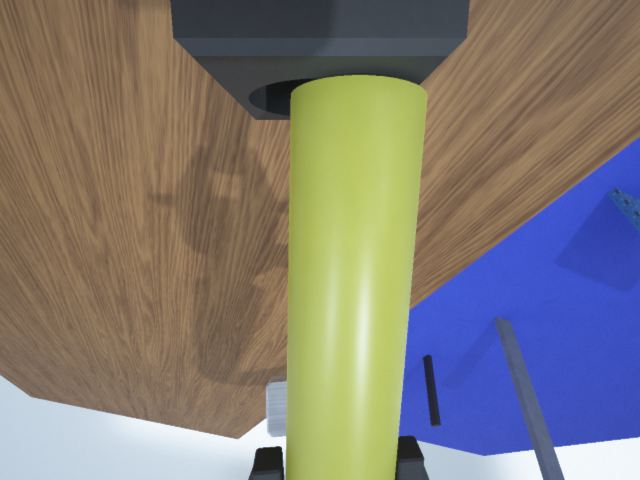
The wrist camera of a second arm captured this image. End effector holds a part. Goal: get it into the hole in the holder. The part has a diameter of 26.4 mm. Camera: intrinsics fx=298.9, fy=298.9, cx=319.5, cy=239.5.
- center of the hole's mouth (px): (321, 102)
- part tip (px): (357, 100)
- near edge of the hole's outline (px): (316, 78)
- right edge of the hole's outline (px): (393, 101)
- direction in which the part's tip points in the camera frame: [0.03, -0.99, -0.17]
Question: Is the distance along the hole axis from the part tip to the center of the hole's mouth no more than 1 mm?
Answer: yes
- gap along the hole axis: 0.9 mm
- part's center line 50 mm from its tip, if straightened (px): (352, 332)
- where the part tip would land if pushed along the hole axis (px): (357, 95)
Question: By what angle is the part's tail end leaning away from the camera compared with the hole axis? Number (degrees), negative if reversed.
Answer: -1.2
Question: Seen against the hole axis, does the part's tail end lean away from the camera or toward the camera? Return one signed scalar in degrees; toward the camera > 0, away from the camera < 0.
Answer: 1.2
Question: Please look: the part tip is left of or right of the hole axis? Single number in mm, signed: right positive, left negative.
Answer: 7.4
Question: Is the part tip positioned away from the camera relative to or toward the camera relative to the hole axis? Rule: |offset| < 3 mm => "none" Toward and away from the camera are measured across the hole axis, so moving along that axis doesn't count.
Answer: toward
